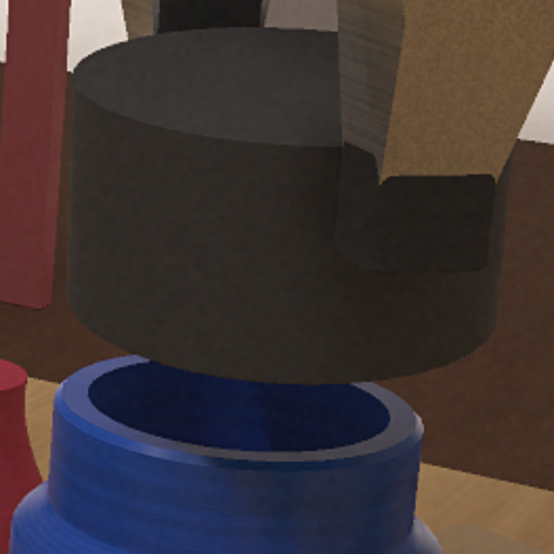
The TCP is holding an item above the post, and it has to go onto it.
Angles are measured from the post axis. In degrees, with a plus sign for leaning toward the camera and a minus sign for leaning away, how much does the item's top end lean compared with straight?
+6°

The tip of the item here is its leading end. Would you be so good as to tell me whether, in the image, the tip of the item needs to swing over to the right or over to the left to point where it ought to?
It needs to swing 2° over to the left.

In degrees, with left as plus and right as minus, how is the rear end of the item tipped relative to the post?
+2°

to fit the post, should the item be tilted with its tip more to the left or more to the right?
left

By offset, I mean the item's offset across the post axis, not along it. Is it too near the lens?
Yes

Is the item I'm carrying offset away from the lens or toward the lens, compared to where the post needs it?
It's offset toward the lens.

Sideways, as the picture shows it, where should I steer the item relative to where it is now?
Further left

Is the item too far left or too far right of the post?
right

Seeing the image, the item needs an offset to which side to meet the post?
The left
